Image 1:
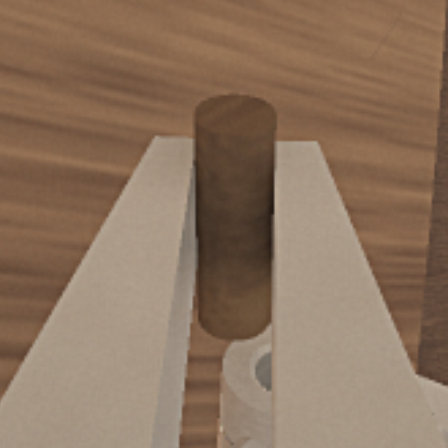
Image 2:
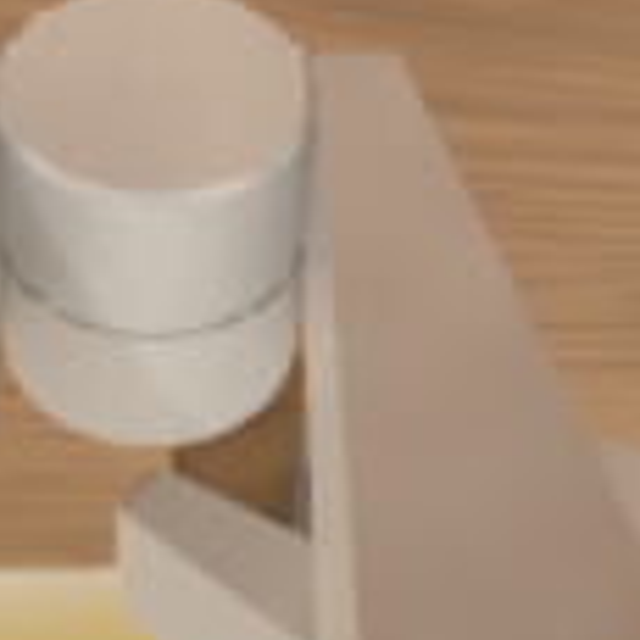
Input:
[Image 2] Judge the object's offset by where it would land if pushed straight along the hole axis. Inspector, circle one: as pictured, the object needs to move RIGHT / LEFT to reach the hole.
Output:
Left

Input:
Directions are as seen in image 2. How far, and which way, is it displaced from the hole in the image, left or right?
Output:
6.6 mm right

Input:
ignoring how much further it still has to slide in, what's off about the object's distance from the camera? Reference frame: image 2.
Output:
it's too far

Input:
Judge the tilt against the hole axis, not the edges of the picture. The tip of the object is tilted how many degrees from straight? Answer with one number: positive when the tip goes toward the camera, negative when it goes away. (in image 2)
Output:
+3°

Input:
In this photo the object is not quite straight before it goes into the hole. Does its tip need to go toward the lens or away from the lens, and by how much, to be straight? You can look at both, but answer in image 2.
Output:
Away from the lens, 3°
